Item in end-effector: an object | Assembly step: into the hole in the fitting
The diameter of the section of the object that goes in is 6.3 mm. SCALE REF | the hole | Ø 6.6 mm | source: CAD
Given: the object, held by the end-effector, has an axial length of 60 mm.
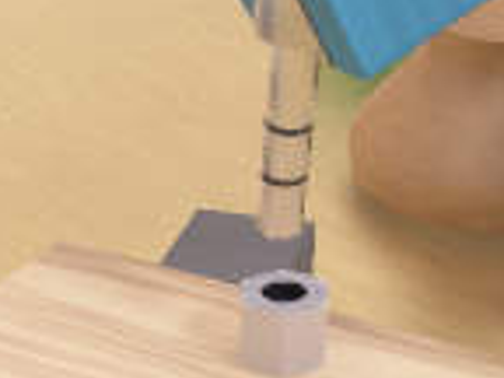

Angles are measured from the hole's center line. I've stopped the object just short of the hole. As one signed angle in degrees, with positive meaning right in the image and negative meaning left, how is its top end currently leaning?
3.3°
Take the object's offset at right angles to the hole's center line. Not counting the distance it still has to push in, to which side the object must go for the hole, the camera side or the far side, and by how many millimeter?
To the far side, 2.7 mm.
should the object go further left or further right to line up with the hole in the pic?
further right
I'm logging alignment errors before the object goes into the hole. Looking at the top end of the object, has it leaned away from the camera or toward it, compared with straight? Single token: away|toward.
toward
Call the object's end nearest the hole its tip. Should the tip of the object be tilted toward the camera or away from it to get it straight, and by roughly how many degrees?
Toward the camera, 6.4°
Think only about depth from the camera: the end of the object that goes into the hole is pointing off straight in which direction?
Away from the camera
